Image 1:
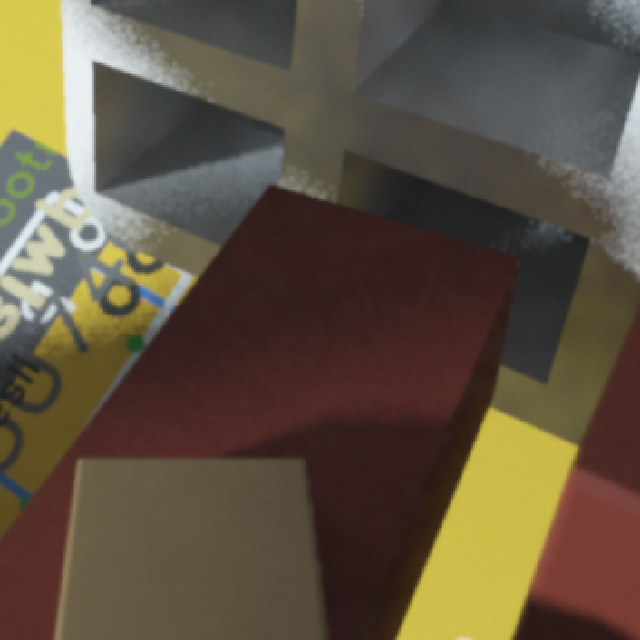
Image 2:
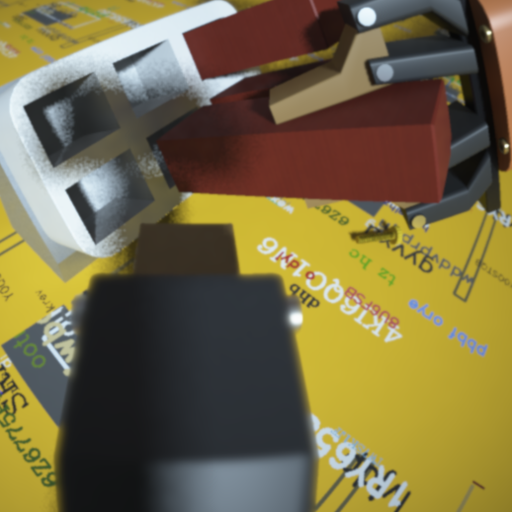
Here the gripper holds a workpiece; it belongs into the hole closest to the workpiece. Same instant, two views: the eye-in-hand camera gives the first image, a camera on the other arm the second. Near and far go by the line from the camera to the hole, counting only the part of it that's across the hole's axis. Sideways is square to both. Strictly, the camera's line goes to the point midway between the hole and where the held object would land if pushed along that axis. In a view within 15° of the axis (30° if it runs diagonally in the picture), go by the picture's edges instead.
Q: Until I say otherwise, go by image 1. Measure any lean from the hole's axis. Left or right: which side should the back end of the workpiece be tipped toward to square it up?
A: Left
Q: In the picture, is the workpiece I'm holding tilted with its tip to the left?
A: Yes
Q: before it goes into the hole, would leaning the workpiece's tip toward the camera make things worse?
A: yes
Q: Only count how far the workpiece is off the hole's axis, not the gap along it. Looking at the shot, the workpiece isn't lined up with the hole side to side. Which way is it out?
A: Left
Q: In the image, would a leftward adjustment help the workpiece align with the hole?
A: No
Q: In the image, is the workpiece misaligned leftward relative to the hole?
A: Yes
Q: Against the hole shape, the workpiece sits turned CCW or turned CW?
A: CCW
